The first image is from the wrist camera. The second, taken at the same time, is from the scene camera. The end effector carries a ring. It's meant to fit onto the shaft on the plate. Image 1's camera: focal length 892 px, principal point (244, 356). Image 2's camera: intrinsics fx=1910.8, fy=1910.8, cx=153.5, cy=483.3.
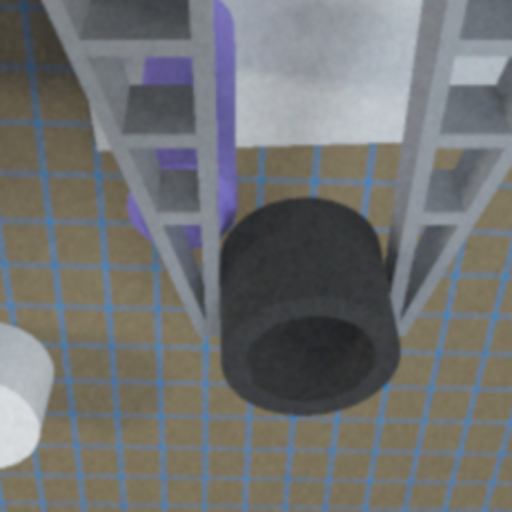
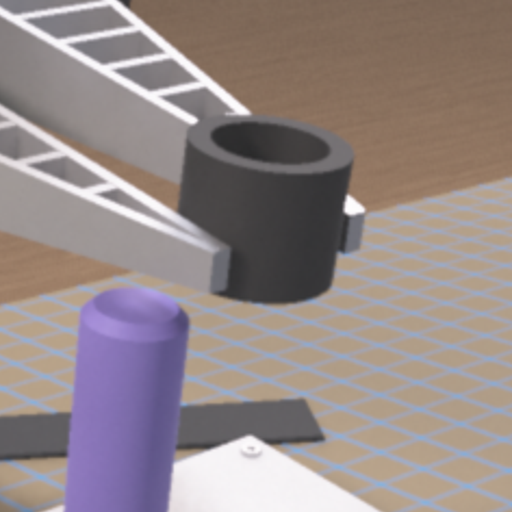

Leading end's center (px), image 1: (300, 260)
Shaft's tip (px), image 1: (181, 216)
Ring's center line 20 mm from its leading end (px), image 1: (309, 352)
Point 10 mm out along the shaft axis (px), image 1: (179, 258)
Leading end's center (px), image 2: (251, 271)
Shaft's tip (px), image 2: (136, 305)
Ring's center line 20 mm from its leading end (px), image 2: (268, 153)
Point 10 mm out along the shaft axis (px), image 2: (142, 247)
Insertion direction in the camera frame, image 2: [-0.09, 0.86, 0.50]
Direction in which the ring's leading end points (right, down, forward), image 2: [-0.11, 0.87, 0.49]
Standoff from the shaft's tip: 4.1 mm
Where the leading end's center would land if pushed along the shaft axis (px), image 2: (248, 294)
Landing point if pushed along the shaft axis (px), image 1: (298, 243)
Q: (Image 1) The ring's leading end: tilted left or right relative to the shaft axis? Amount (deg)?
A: Left, 1°
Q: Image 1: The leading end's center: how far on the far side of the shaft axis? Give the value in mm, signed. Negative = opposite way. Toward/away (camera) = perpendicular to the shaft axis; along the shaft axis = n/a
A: 6.0
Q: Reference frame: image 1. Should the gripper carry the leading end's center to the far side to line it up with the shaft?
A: No
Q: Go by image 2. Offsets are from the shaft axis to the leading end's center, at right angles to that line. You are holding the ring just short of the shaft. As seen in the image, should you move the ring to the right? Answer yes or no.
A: No
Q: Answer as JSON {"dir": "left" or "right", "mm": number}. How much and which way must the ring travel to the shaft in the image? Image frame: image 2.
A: {"dir": "left", "mm": 17.7}
